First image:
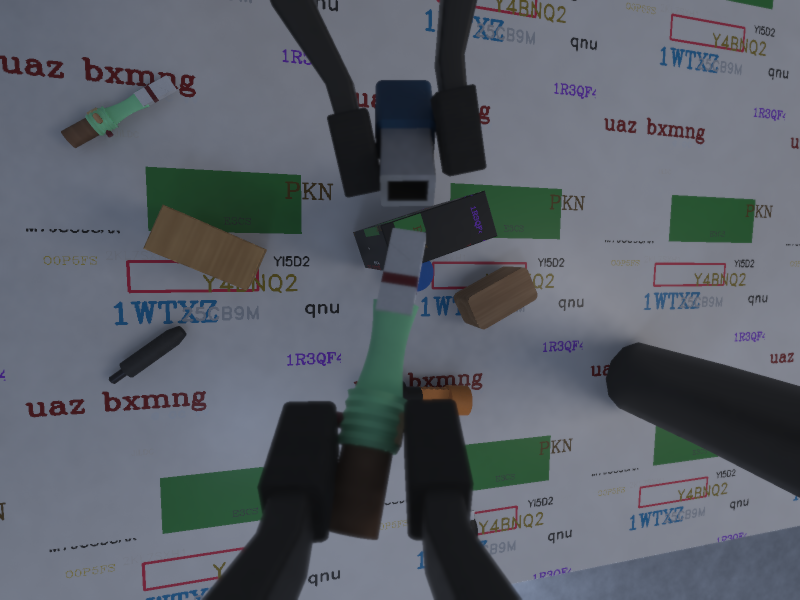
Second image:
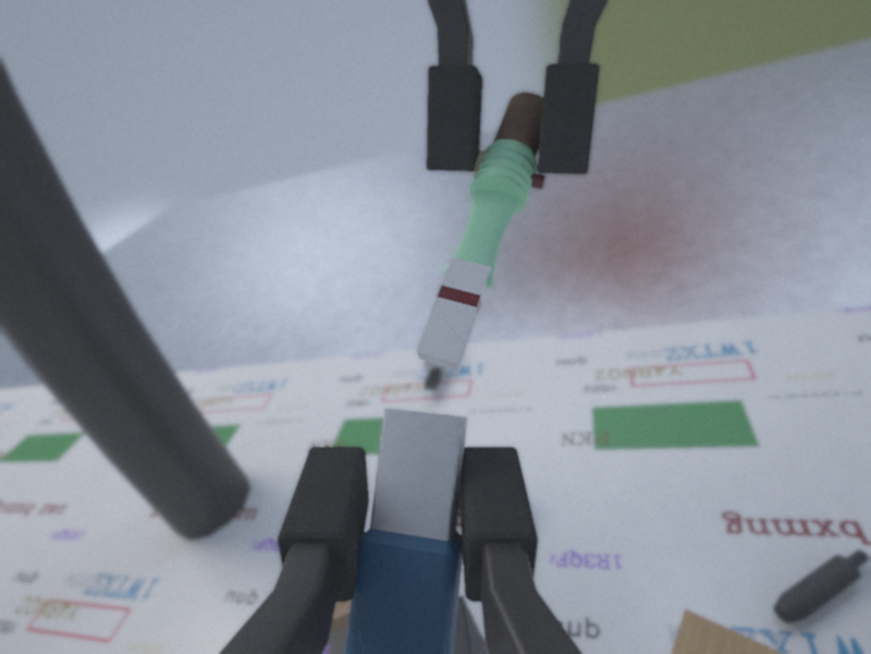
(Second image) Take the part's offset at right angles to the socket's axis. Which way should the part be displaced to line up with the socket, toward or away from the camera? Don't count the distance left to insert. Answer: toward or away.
toward
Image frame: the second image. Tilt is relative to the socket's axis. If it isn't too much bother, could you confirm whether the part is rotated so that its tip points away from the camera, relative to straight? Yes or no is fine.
No
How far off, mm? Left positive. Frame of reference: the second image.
-1 mm
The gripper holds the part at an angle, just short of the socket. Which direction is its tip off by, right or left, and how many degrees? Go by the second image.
Left, 13.3 degrees
